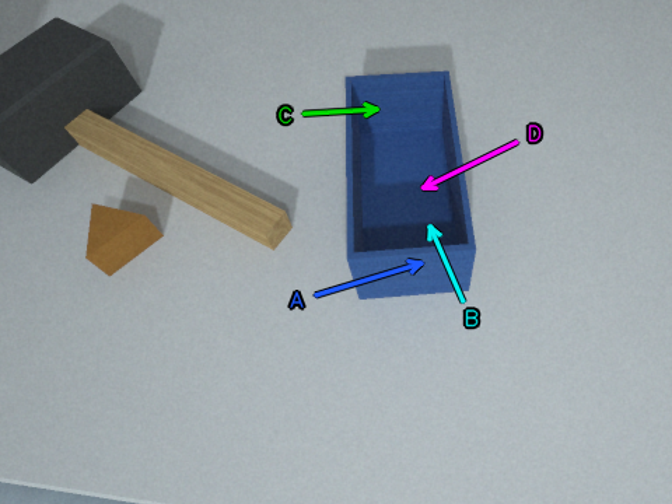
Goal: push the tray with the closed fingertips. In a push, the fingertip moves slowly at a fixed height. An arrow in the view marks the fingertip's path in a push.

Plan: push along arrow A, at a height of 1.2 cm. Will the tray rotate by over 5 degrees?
Yes.
